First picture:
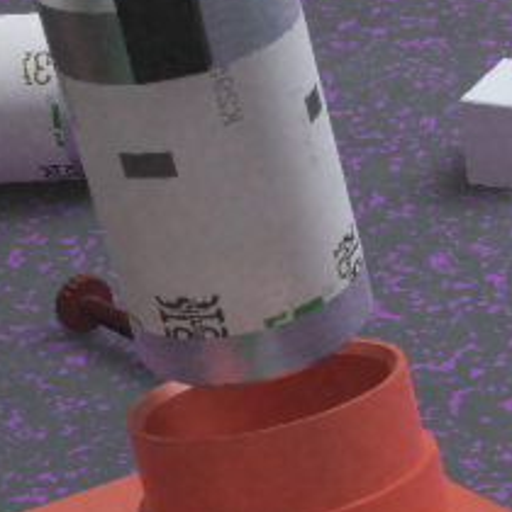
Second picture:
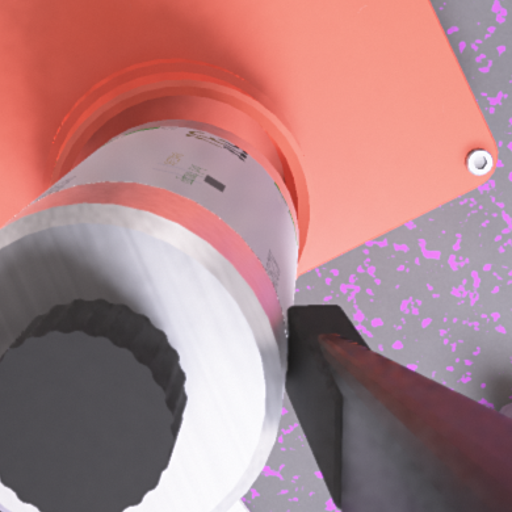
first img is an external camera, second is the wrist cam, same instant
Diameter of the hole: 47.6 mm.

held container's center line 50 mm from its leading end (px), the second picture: x=135, y=315
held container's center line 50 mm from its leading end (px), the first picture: x=194, y=95
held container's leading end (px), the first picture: x=258, y=332
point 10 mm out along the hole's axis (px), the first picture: x=253, y=339
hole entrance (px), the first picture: x=265, y=388
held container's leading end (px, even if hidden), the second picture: x=179, y=234

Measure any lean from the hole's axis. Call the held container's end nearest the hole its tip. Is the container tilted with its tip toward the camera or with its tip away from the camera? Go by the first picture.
It's tilted 11° with its tip away from the camera.

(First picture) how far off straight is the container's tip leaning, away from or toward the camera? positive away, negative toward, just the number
+11°
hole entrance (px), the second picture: x=181, y=214
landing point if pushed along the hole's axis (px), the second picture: x=176, y=221

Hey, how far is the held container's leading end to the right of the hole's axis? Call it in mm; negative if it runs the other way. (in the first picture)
1.3

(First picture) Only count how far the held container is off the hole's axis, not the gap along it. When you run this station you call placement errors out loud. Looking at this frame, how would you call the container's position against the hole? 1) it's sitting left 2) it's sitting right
2

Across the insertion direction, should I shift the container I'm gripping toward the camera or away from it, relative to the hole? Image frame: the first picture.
I should shift it away from the camera.

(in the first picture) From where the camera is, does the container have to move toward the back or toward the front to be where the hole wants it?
back

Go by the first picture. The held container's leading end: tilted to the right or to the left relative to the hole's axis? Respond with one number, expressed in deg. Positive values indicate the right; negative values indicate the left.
1

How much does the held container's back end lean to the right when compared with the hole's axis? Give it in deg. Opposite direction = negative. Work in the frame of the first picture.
-1
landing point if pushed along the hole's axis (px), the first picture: x=272, y=388

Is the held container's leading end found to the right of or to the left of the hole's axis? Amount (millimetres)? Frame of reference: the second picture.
left, 1.0 mm

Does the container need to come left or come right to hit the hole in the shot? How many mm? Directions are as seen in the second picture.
Right, 1.0 mm
